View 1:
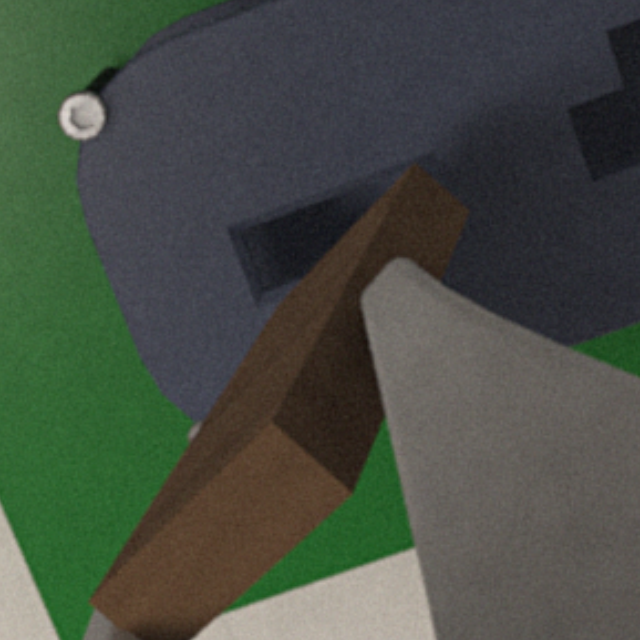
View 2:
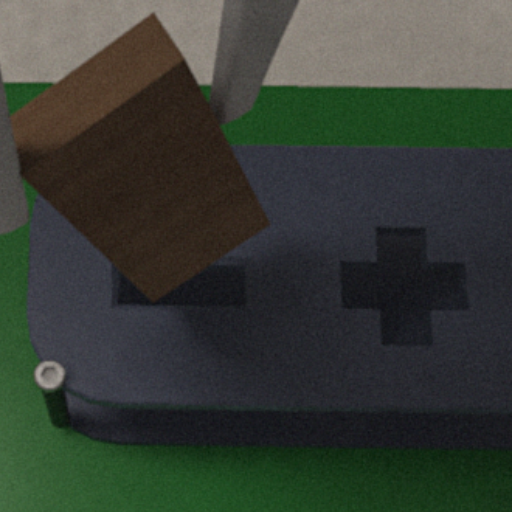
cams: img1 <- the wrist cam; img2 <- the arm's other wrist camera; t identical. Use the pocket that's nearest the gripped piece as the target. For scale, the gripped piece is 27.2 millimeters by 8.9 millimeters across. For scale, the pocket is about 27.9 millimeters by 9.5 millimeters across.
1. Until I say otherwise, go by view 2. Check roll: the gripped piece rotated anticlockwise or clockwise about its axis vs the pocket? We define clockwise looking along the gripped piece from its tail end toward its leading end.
Anticlockwise
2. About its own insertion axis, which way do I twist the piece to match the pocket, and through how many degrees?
Clockwise, through 29 degrees.
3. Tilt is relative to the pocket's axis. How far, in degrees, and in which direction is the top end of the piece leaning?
18° to the left
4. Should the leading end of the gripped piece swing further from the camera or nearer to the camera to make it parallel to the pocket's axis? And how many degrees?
Nearer, 7°
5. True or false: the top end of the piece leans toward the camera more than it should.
True
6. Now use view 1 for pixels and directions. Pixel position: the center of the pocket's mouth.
(345, 230)
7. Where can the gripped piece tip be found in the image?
(370, 258)
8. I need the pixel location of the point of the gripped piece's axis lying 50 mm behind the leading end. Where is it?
(258, 467)
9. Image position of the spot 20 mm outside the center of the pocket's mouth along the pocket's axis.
(354, 266)
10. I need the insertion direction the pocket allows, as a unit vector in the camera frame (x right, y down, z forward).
[0.00, -0.20, 0.98]
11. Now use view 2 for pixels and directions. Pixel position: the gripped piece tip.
(200, 246)
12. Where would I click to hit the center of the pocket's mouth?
(182, 282)
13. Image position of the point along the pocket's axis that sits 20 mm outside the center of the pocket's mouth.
(189, 245)
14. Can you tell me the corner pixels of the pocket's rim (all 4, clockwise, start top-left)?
(118, 261), (247, 262), (247, 304), (118, 302)
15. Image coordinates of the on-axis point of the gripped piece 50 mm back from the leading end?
(118, 136)
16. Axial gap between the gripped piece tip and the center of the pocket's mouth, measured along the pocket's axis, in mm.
19.5 mm
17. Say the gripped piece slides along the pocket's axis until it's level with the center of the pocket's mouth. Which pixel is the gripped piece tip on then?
(193, 282)
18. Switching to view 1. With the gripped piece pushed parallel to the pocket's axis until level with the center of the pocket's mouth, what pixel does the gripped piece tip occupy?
(360, 224)
